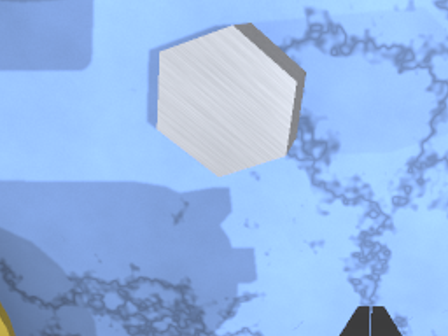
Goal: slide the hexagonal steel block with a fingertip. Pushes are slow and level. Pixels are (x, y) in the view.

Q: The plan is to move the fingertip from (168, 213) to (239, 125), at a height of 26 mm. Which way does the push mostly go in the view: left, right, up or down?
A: up

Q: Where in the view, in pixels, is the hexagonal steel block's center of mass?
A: (235, 99)

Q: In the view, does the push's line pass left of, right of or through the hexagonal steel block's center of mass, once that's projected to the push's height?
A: Right of it

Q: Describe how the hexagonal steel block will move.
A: It slides, and turns counterclockwise by about 20° (seen from above).
